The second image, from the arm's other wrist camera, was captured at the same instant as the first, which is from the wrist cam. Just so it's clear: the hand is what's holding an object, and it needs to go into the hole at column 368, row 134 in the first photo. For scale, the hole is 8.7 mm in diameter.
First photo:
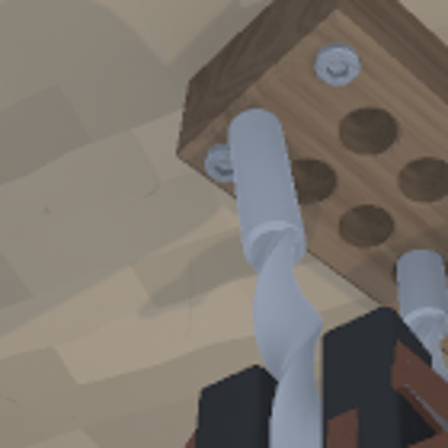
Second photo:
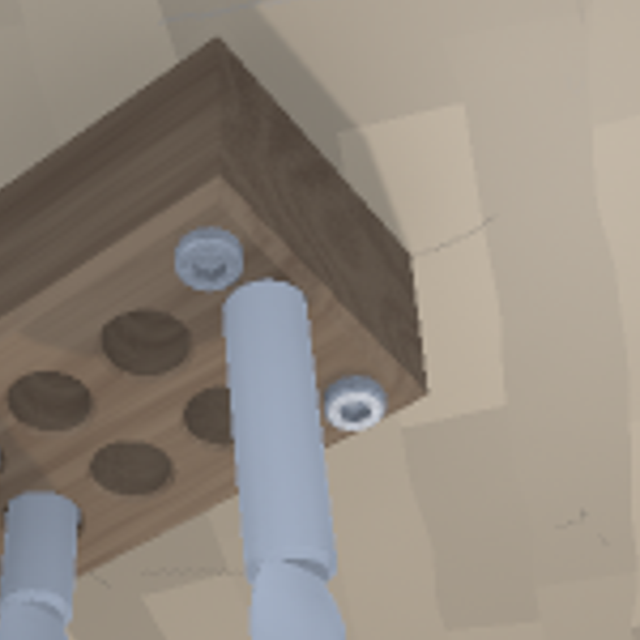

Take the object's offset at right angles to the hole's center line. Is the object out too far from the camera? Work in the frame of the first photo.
No
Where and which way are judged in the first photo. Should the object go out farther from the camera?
Yes
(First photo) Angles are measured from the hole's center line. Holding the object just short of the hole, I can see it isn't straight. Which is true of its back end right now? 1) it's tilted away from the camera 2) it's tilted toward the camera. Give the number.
2
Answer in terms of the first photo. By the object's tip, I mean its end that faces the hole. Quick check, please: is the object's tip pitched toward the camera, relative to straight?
No
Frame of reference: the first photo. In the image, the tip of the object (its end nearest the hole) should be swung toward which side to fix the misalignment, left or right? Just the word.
right
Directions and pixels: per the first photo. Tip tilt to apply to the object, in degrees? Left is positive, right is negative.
-7.4°
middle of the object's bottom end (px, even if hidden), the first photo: (254, 130)
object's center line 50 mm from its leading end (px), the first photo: (293, 356)
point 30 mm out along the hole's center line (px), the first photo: (377, 268)
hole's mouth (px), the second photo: (225, 419)
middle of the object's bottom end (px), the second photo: (263, 302)
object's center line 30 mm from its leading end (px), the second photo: (291, 575)
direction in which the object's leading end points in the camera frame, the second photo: [-0.05, -0.86, 0.51]
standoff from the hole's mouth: 0.6 mm
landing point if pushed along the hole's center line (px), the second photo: (263, 297)
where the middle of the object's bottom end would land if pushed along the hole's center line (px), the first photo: (254, 127)
